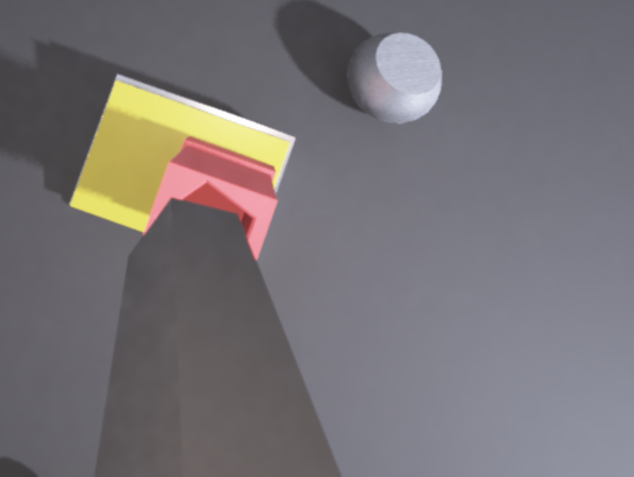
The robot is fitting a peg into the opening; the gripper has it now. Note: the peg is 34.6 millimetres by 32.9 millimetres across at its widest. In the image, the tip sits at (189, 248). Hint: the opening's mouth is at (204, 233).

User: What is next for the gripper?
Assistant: Tilt the peg's tail end 12 deg left and 4 deg to the near side, pivoting on its tip. Roll it 20 deg clockwise, as seen from its tail end. Move the peg 3.2 mm right and 2.7 mm to the far side. Then guide it straight in.

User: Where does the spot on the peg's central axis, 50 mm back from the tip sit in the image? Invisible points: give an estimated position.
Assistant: (203, 367)

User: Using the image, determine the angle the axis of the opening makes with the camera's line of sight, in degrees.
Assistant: 18 deg

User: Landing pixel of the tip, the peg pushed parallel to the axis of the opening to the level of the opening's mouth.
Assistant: (198, 223)
